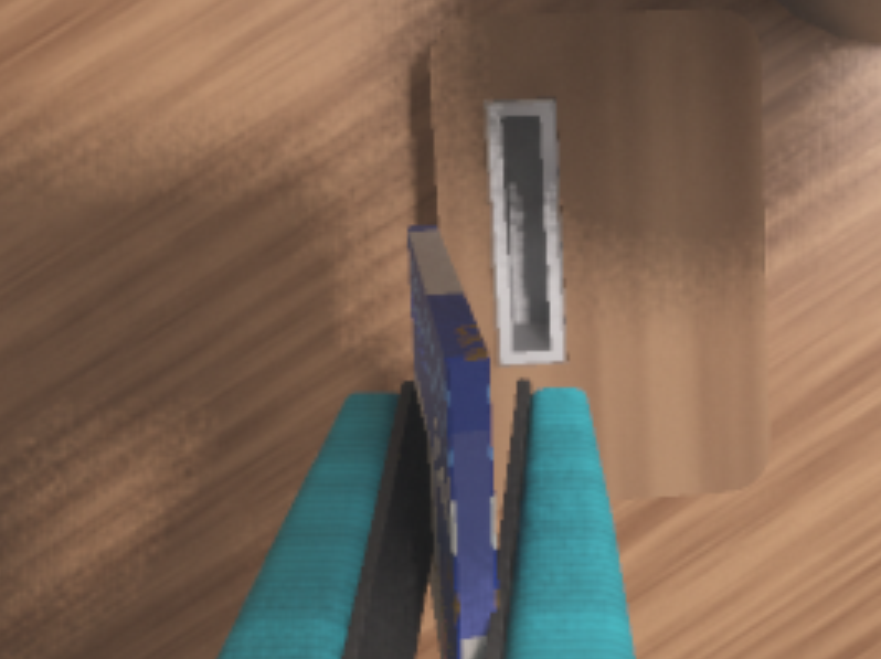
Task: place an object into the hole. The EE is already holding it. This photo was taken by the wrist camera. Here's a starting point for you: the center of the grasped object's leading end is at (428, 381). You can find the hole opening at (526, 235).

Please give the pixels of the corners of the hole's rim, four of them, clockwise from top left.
(500, 116), (540, 115), (551, 350), (512, 352)

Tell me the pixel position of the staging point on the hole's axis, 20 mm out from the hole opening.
(522, 273)

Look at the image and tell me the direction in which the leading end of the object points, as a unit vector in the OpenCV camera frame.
[-0.27, -0.15, 0.95]

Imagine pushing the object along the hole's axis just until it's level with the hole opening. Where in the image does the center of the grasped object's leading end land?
(464, 270)

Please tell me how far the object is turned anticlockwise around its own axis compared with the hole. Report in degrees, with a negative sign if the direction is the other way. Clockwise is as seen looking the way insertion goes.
-1

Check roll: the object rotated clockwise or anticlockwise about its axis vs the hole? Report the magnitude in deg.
1 degree clockwise

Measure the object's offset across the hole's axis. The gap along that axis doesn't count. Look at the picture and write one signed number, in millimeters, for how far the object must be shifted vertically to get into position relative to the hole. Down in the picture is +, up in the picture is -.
-3.7 mm

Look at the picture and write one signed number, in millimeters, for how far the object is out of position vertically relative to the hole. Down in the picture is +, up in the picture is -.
+3.7 mm

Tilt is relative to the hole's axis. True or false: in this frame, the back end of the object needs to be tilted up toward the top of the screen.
True

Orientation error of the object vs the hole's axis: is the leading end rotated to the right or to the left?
Left
